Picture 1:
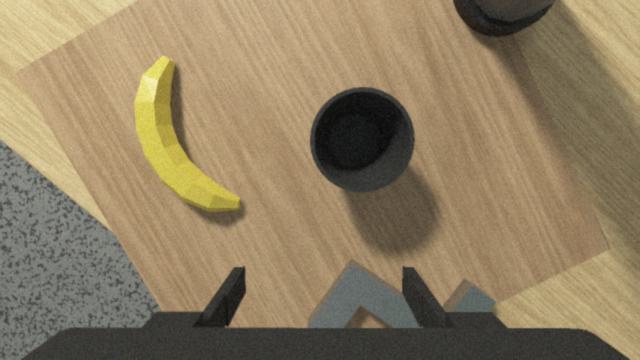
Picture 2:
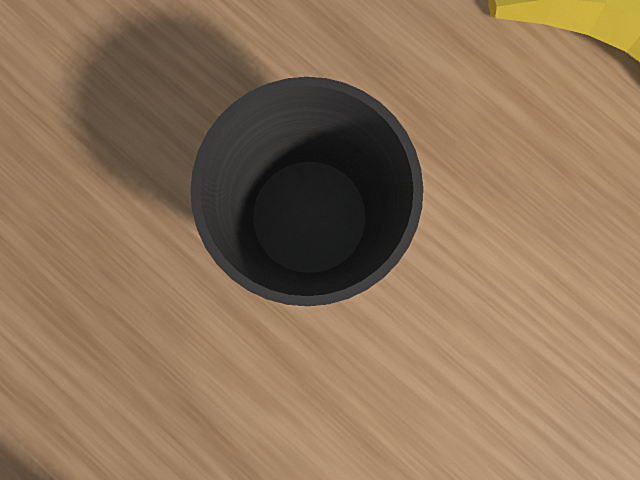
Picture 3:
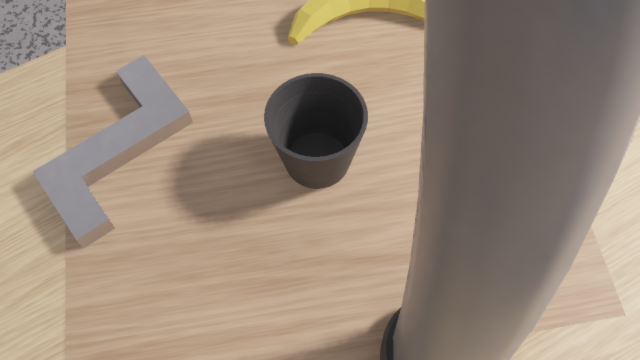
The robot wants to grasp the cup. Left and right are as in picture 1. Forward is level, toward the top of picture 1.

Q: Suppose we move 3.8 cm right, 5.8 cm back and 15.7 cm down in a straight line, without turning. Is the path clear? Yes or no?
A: Yes
